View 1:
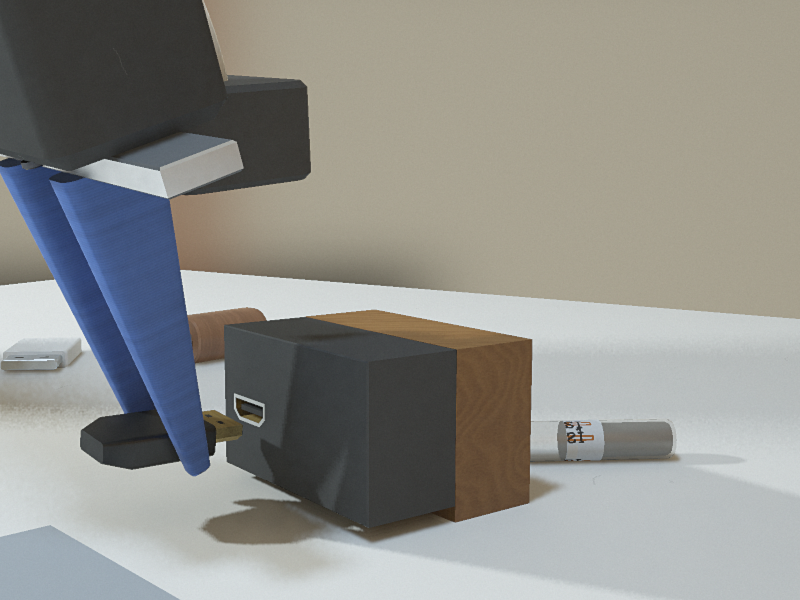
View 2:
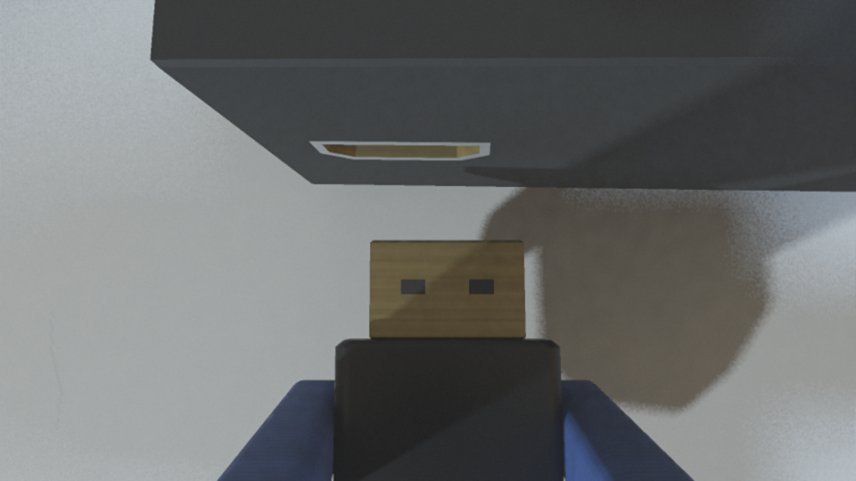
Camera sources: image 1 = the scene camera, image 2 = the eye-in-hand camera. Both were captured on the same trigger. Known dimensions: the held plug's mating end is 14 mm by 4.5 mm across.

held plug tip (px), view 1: (228, 425)
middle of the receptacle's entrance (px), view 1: (249, 410)
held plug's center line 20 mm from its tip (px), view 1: (157, 436)
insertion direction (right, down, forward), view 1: [0.79, -0.08, 0.60]
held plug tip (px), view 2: (446, 242)
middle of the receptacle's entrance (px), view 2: (402, 151)
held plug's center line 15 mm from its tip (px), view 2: (446, 405)
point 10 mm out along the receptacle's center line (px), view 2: (399, 257)
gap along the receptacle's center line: 8 mm
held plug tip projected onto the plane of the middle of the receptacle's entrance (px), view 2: (448, 156)
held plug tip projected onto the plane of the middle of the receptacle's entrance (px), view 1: (257, 420)
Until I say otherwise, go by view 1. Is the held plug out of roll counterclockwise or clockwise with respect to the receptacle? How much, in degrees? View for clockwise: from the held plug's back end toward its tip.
5° clockwise
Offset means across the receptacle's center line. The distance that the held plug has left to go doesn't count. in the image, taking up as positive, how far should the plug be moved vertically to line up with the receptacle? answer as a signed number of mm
+3 mm
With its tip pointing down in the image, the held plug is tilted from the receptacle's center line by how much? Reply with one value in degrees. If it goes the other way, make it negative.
0
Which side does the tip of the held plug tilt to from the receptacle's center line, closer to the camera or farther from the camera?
farther
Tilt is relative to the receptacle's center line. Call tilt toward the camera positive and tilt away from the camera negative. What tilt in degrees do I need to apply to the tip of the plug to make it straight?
+2°
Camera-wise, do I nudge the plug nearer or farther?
farther
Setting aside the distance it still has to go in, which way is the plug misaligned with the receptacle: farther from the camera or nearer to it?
Nearer
